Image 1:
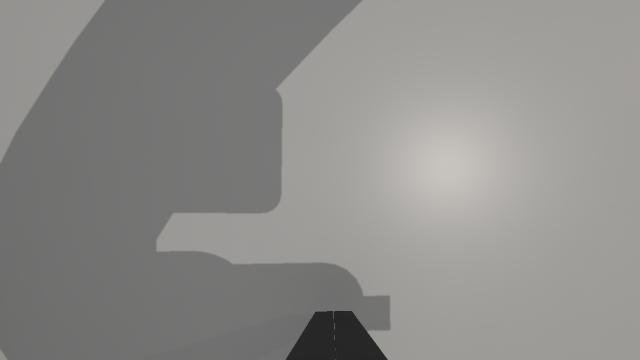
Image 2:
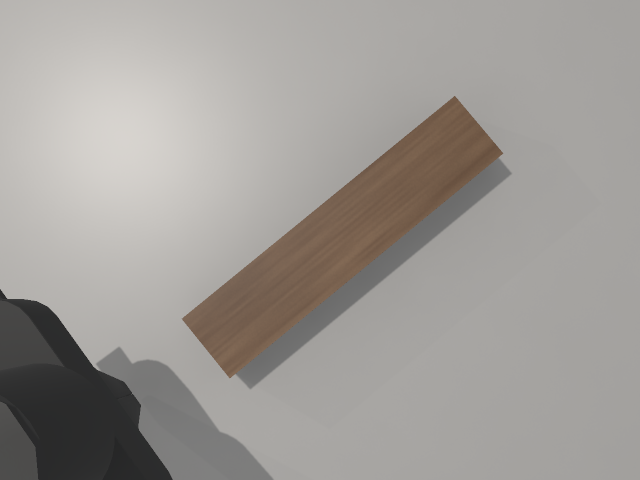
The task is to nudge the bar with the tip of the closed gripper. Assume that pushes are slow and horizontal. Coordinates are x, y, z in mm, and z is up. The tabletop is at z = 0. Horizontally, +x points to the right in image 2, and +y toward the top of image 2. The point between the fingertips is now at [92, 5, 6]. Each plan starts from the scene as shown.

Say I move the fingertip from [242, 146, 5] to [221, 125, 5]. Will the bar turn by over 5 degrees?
No.

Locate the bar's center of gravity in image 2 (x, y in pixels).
[342, 237]

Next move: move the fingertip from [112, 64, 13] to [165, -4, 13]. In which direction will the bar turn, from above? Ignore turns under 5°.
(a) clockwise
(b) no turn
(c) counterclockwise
c

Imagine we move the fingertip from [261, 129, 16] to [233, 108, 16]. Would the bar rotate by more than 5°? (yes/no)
no

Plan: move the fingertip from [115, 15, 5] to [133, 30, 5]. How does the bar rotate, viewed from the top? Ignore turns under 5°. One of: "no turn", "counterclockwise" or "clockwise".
no turn

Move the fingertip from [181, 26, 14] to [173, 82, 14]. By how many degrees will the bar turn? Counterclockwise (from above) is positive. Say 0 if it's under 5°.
-23

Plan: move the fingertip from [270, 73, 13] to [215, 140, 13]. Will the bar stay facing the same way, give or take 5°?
No

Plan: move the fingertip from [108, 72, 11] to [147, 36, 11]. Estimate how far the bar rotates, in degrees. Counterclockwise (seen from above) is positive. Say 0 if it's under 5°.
18

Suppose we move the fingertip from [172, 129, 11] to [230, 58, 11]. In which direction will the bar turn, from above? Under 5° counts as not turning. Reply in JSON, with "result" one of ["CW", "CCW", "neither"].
{"result": "CW"}

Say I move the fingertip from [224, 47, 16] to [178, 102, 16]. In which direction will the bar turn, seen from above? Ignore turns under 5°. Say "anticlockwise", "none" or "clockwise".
anticlockwise

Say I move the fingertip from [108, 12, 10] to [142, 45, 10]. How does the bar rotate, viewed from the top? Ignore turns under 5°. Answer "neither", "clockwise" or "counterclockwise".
neither
